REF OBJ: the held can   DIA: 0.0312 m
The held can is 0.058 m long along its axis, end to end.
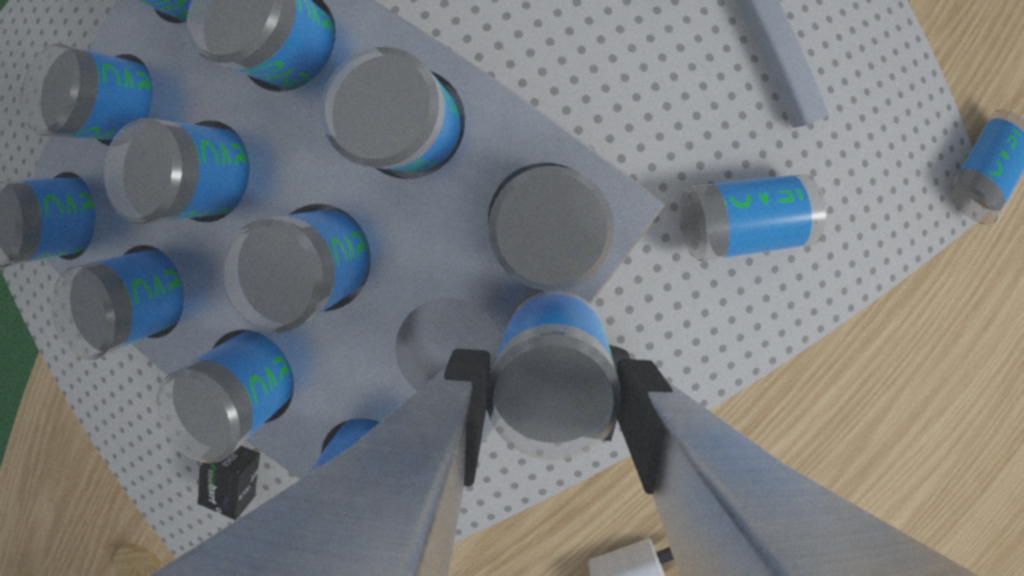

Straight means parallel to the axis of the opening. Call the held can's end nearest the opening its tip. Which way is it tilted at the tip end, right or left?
right
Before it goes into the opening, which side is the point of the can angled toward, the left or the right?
It's angled toward the right.
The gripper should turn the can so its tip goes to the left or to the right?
So the tip goes to the left.
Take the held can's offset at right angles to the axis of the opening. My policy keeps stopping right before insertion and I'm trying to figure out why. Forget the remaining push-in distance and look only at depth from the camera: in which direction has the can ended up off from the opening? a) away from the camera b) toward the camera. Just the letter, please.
b
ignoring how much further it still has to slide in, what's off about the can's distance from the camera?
it's too close
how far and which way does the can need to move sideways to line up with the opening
33.8 mm left
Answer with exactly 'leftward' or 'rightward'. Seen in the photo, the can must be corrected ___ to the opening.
leftward
